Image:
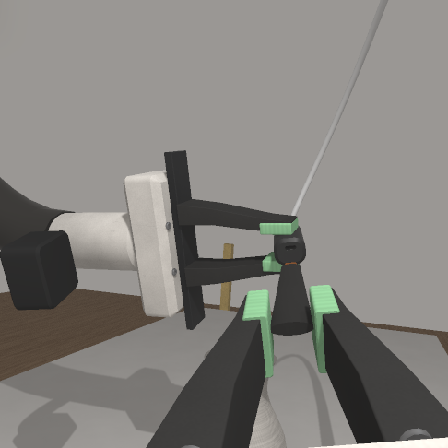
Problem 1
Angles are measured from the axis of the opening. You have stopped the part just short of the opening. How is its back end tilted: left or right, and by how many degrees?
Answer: Left, 2°
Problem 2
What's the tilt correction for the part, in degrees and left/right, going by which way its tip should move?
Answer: 2° left
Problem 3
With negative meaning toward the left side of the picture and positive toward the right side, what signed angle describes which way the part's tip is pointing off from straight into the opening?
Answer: +2°
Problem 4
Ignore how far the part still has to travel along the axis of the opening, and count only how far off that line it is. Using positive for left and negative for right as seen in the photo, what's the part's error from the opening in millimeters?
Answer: +1 mm
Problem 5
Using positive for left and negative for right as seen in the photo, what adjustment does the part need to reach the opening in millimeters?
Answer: -1 mm
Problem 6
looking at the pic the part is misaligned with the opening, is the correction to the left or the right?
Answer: to the right
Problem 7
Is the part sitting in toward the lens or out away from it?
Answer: in
